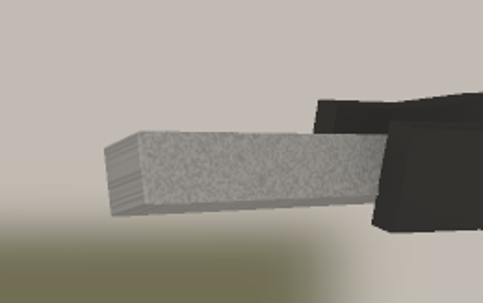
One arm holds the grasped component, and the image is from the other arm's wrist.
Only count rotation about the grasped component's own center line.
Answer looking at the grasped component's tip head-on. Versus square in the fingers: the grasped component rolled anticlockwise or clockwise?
anticlockwise

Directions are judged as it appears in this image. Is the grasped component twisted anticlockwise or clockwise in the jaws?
anticlockwise
